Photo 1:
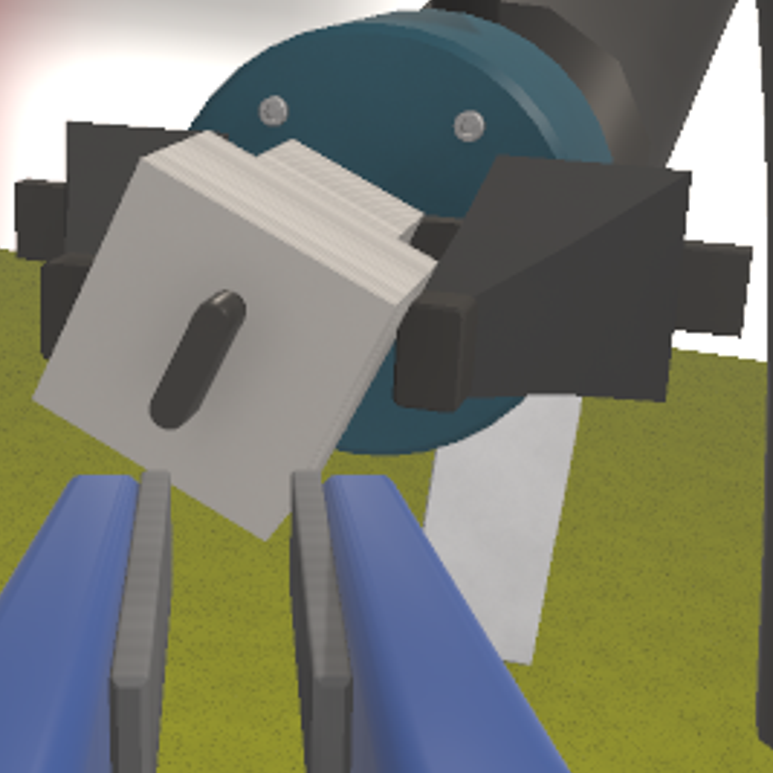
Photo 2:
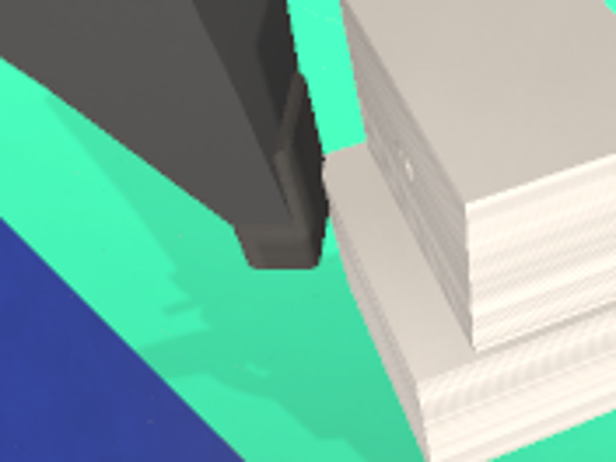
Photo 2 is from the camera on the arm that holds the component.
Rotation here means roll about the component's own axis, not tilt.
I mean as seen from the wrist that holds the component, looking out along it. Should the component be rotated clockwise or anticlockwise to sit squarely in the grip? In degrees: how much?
25° clockwise

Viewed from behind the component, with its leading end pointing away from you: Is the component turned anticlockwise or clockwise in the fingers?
anticlockwise

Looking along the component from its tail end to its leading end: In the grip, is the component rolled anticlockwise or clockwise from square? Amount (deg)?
25° anticlockwise

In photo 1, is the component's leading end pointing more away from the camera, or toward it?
toward
